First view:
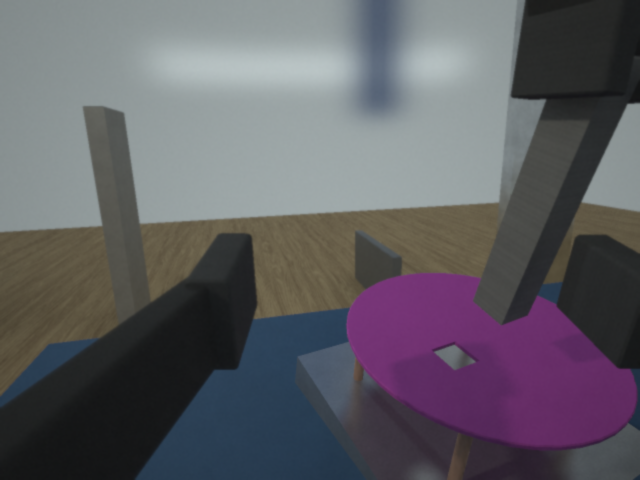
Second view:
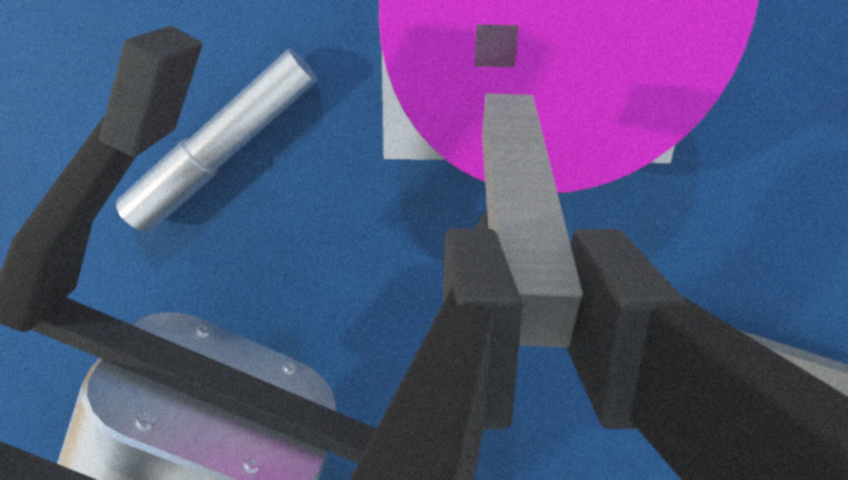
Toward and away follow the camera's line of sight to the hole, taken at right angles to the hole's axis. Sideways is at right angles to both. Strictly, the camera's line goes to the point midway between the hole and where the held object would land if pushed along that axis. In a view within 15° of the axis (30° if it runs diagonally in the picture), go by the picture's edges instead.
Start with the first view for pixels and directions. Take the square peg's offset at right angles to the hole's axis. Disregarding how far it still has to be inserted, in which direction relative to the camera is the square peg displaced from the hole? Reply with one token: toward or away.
toward

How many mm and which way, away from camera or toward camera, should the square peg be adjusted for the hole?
7.6 mm away from the camera.

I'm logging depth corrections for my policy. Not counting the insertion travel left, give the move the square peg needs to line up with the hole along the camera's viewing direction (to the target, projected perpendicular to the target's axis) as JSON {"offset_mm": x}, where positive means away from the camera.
{"offset_mm": 7.6}

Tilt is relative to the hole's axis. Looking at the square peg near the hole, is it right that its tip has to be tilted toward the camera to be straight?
Yes

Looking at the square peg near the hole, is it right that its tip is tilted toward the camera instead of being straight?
No

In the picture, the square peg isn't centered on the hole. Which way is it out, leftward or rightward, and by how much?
Rightward, 11.6 mm

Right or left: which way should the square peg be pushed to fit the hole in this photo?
It should be pushed to the left.

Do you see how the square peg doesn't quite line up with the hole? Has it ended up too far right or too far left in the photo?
It's ended up too far right.

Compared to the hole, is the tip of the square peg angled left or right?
Left.

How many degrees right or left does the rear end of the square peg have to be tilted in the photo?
5.9° left.

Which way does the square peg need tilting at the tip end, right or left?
Right
